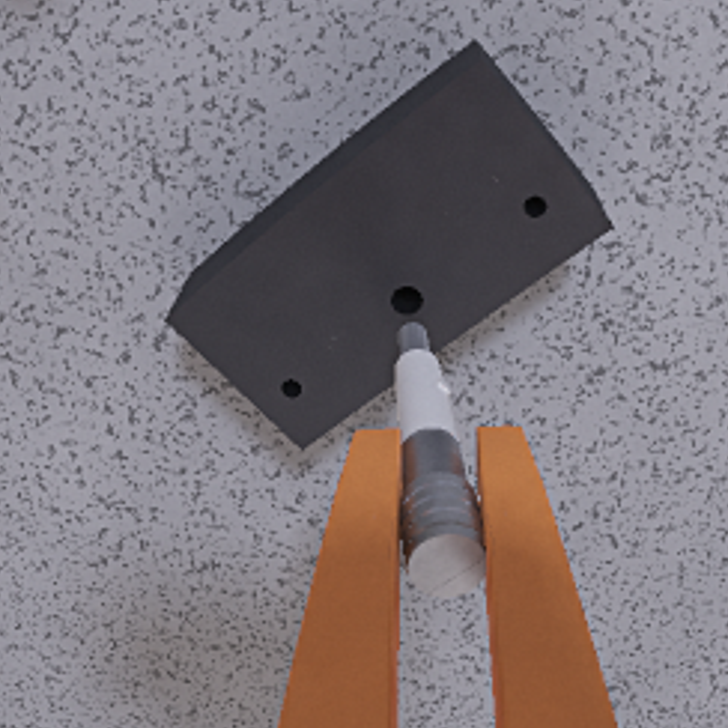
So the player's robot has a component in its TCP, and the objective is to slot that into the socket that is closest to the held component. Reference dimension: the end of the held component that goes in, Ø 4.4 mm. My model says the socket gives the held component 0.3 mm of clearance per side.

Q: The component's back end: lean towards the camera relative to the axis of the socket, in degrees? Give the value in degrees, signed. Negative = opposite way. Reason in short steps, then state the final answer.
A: If it were straight, the component would be seen about 27° from end-on
It's seen about 24° from end-on
Its back end leans 27 - 24 = 3° closer to the camera, so its leading end points farther from the camera
Answer: +3

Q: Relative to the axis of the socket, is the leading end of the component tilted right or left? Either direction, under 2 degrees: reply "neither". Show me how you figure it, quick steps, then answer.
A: Leading end at x=412, y=335
50 mm back along its center line: x=440, y=521
If it were straight, that would be at x=408, y=541
The difference has a component of 31.9 px right
At about 9.11 px/mm, that's 31.9 / 9.11 = 3.5 mm
Its back end leans asin(3.5 / 50) = 4° that way, so its leading end points left
Answer: Left

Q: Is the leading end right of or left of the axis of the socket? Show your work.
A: Leading end at x=412, y=335, socket at x=406, y=300
Gap along the axis ≈ 4.4 mm
Pushed straight in, it lands at x=412, y=322
Its miss has a component of 6.4 px right
Scale that way ≈ 6.34 px/mm
Offset = 6.4 / 6.34 = 1.0 mm
Answer: Right

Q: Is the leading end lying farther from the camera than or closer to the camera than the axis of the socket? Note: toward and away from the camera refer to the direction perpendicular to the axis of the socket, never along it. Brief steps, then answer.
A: Leading end at x=412, y=335, socket at x=406, y=300
Gap along the axis ≈ 4.4 mm
Pushed straight in, it lands at x=412, y=322
Its miss has a component of 21.8 px farther from the camera
Scale that way ≈ 5.7 px/mm
Offset = 21.8 / 5.7 = 3.8 mm
Answer: Farther

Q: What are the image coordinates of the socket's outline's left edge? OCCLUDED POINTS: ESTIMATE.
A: x=390, y=300

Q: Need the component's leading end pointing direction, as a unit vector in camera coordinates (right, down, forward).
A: [-0.11, -0.53, 0.84]
